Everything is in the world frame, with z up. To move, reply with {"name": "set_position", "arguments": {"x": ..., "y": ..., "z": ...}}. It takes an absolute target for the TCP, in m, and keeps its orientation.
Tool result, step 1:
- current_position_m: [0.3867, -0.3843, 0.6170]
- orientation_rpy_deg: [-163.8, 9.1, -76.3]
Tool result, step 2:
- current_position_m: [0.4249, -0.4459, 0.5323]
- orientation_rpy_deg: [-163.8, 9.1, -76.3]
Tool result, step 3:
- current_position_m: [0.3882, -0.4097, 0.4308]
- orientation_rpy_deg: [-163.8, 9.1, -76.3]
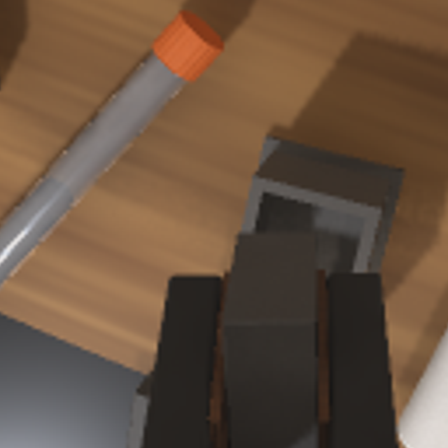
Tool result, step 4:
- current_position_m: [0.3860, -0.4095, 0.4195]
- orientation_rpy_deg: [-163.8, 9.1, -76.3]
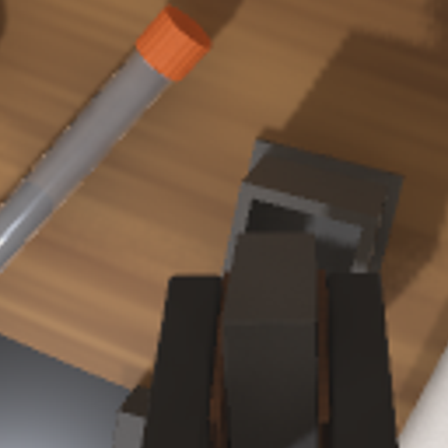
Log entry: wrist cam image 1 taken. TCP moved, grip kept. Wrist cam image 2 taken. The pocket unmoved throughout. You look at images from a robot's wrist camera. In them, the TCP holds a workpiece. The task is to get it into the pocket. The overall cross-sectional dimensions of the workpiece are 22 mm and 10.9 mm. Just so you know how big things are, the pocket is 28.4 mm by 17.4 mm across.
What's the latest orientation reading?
[-163.8, 9.1, -76.3]
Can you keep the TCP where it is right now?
{"name": "set_position", "arguments": {"x": 0.3860, "y": -0.4095, "z": 0.4195}}
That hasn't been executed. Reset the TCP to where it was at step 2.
{"name": "set_position", "arguments": {"x": 0.4249, "y": -0.4459, "z": 0.5323}}
